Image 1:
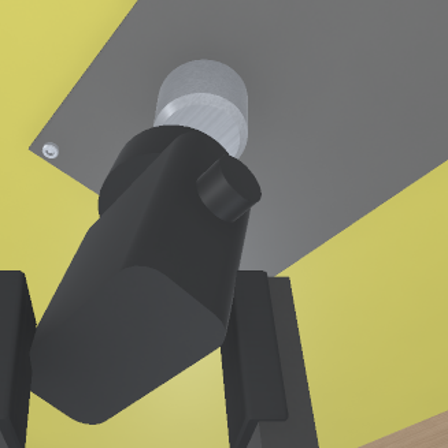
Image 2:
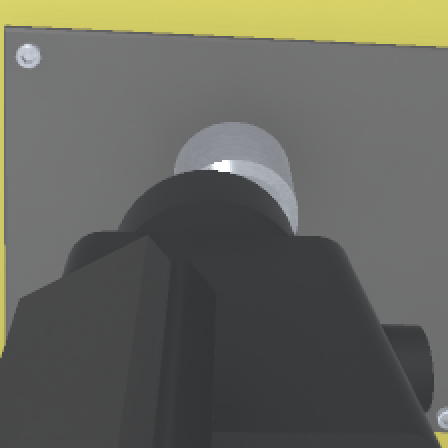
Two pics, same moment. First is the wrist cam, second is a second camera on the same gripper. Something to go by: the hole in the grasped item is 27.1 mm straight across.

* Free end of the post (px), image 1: (199, 141)
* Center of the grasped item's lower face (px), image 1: (175, 185)
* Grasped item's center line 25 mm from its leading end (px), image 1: (154, 241)
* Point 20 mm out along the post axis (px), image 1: (195, 188)
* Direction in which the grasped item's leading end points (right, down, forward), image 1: [0.25, -0.67, 0.70]
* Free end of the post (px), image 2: (235, 224)
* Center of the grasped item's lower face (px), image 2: (204, 260)
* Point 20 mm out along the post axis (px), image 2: (239, 290)
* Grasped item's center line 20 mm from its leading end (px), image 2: (209, 318)
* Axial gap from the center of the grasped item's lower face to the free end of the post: 15 mm
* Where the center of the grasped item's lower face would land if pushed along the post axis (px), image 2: (205, 214)
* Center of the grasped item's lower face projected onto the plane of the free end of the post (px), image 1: (179, 151)
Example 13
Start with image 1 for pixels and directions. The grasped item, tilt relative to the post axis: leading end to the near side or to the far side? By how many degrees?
7° to the far side
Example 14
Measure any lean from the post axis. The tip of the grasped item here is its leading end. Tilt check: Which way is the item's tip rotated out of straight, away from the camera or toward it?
The tip is rotated 7° away from the camera.
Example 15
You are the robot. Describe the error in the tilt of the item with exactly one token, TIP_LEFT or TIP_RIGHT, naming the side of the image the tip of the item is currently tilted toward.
TIP_RIGHT
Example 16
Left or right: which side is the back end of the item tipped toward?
Left
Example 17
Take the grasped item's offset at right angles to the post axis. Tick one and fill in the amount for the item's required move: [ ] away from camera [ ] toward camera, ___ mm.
Toward camera, 4 mm
